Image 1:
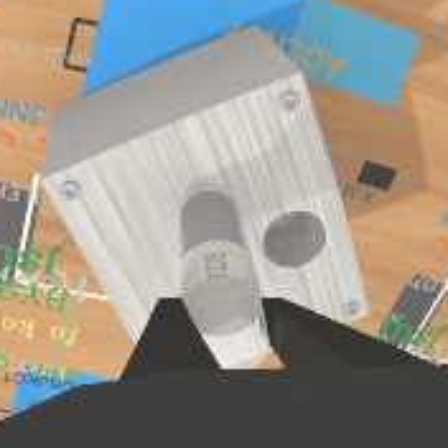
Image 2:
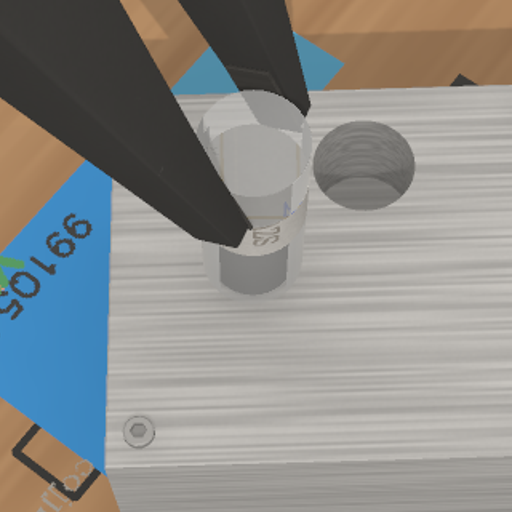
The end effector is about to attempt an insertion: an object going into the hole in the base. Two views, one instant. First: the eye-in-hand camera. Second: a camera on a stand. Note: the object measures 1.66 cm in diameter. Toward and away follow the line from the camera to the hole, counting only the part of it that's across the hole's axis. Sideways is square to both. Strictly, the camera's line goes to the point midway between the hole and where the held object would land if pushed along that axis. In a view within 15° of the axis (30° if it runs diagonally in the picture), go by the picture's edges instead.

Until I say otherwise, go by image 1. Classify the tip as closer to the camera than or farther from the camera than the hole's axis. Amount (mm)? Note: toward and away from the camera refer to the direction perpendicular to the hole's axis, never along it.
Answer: Closer, 19.6 mm

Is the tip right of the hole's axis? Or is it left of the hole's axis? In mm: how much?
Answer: Left, 18.0 mm

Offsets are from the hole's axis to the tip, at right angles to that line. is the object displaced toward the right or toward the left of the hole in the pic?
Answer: toward the left

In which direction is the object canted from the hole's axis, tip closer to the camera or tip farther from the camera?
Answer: Closer

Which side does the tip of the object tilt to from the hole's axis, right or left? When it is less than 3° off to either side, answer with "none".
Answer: Right

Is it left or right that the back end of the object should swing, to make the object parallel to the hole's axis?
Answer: Right

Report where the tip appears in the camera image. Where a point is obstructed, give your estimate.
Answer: (208, 211)

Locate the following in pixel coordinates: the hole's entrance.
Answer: (294, 240)

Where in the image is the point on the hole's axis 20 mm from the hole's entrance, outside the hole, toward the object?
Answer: (315, 284)

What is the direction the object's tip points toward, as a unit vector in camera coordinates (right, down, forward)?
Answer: [0.07, -0.66, 0.75]

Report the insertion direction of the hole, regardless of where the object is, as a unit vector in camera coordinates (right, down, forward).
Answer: [0.01, -0.60, 0.80]

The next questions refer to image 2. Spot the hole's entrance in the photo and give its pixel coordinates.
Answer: (363, 165)

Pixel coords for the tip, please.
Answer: (252, 258)

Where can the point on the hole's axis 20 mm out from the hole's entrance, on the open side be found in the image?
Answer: (365, 107)

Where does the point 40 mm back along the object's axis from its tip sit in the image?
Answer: (253, 163)

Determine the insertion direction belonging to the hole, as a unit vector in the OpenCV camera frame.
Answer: [0.02, 0.46, 0.89]

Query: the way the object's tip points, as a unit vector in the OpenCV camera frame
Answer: [-0.02, 0.38, 0.92]

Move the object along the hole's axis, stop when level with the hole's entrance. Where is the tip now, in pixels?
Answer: (253, 264)

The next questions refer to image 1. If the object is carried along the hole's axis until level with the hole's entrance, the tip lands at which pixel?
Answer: (206, 206)

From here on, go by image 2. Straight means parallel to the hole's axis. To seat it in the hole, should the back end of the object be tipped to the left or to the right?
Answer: left

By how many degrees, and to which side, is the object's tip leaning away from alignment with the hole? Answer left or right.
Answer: 2 degrees, left
